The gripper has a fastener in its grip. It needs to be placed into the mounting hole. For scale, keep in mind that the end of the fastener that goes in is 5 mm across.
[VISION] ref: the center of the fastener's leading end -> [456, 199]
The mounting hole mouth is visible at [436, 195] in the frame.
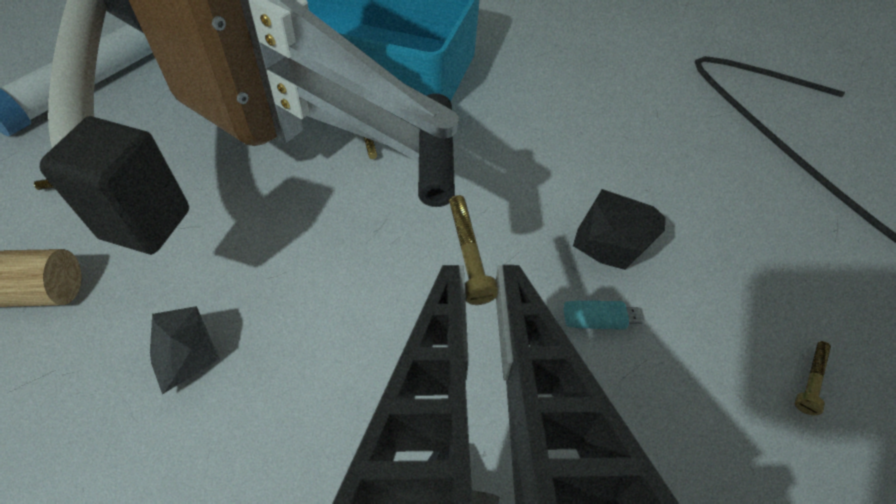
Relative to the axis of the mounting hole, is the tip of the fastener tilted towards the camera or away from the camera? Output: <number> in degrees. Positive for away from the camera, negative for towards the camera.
-1
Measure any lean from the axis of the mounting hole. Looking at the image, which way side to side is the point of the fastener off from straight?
Left
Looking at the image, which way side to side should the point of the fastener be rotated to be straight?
Right
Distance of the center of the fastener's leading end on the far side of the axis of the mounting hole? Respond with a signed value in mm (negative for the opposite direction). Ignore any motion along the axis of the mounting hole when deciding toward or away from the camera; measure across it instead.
-11
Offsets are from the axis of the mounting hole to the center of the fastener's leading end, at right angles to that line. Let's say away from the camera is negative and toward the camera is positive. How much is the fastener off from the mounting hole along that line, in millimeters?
+11 mm
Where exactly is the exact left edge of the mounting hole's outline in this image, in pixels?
[427, 196]
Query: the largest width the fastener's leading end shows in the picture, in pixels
16
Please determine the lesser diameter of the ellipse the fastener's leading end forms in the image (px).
10
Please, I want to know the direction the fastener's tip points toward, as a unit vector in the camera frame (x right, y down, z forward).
[-0.19, -0.81, 0.55]
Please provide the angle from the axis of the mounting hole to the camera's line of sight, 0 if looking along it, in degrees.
49
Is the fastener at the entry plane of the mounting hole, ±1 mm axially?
no
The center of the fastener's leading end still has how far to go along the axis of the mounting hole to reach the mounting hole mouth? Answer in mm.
11 mm
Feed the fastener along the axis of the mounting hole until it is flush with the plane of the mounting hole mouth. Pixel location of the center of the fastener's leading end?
[455, 172]
